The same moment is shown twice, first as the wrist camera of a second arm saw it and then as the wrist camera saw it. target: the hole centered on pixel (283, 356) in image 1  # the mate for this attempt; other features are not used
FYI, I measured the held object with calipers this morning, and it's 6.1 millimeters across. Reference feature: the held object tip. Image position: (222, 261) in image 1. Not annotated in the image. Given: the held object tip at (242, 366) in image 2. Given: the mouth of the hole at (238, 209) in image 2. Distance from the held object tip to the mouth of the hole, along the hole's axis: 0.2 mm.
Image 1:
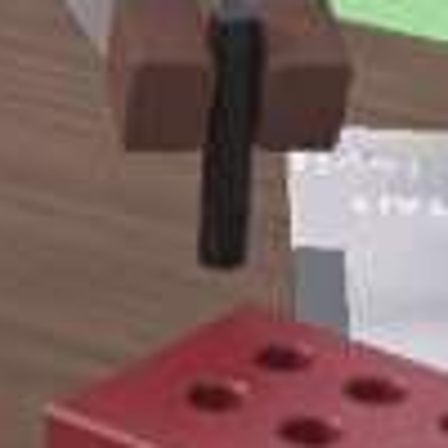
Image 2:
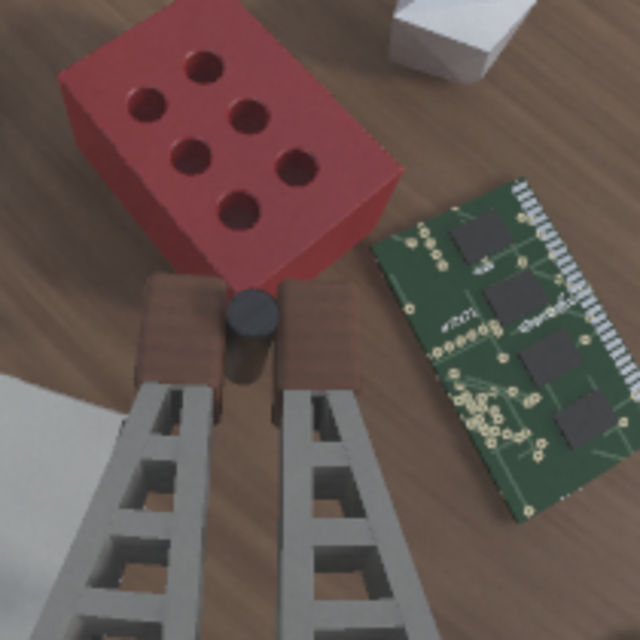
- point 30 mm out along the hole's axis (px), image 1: (299, 104)
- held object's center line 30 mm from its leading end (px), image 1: (234, 24)
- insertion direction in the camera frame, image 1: [-0.07, 0.94, 0.32]
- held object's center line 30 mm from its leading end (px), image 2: (253, 315)
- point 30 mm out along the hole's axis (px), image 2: (246, 124)
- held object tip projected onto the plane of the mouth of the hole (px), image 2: (242, 366)
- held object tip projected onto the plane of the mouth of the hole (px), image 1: (222, 262)
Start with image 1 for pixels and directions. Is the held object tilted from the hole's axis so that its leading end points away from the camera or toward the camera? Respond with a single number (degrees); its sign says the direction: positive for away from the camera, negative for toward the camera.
0
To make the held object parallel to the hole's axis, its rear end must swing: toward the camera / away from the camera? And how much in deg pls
0 degrees
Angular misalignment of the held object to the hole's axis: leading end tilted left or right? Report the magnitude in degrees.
0 degrees
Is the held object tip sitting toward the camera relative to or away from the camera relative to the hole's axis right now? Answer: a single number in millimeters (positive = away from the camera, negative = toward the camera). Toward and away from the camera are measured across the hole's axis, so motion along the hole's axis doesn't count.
+24.7
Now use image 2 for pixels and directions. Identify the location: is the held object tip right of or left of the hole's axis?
right
